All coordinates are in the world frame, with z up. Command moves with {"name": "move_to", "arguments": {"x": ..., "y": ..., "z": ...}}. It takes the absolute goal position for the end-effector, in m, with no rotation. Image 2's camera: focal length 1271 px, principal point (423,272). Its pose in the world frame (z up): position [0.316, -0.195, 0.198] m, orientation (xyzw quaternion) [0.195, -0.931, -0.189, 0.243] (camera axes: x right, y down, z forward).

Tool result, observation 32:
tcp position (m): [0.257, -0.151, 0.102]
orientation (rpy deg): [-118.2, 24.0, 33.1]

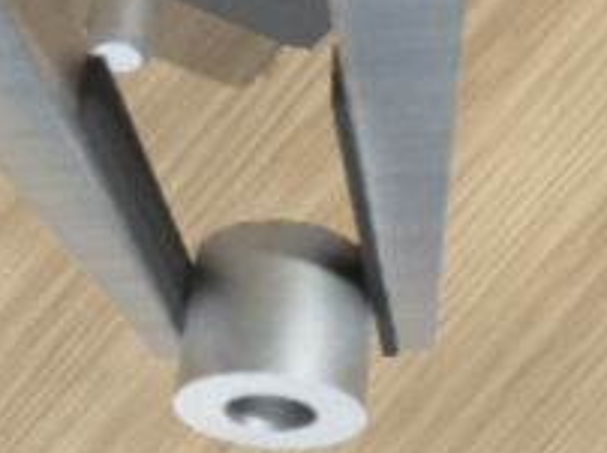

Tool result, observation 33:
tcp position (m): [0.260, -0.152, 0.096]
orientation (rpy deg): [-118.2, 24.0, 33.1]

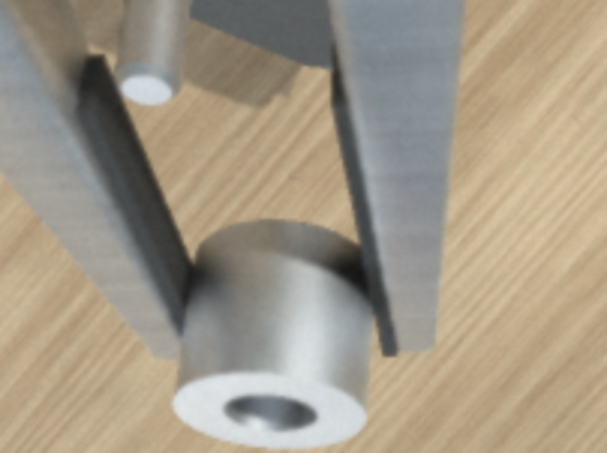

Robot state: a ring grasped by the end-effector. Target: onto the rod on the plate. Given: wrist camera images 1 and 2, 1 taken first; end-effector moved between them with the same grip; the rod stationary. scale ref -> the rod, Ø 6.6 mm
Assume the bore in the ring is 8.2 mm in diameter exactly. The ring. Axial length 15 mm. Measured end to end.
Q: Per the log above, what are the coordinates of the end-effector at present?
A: [0.260, -0.152, 0.096]
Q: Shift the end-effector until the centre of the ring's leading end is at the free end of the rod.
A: {"name": "move_to", "arguments": {"x": 0.273, "y": -0.158, "z": 0.078}}
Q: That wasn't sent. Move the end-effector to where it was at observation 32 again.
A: {"name": "move_to", "arguments": {"x": 0.257, "y": -0.151, "z": 0.102}}
